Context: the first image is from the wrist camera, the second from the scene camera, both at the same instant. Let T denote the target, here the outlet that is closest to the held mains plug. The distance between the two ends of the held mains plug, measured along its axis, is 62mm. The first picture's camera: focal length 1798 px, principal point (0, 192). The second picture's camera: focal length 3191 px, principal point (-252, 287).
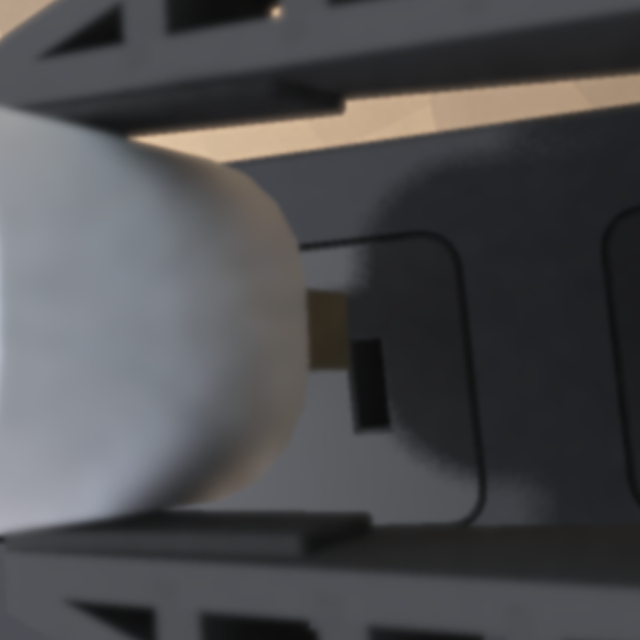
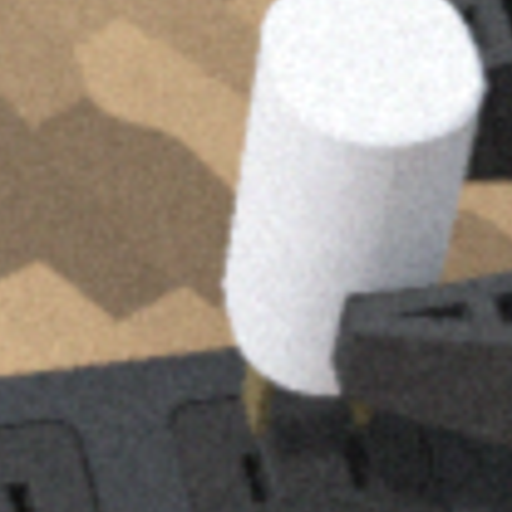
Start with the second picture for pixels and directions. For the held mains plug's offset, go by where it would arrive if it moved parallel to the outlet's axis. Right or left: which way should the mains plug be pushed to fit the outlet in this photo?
It should be pushed to the right.
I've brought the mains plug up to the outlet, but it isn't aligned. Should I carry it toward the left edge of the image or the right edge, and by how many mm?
The right edge, 2.1 mm
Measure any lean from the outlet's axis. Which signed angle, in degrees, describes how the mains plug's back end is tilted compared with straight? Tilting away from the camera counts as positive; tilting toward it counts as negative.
+3°
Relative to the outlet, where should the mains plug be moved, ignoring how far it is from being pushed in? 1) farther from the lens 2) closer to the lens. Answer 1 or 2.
2
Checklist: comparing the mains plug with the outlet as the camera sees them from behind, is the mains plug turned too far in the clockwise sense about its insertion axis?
Yes
